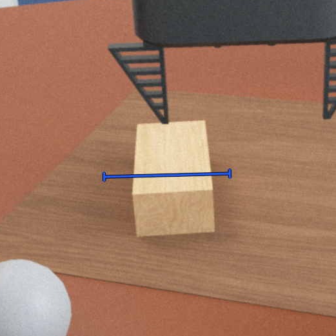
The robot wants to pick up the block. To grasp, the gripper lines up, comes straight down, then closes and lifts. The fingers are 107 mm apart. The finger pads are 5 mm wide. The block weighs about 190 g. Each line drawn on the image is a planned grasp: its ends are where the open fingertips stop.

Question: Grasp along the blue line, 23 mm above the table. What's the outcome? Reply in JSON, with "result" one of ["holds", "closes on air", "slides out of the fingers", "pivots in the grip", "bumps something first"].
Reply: {"result": "holds"}
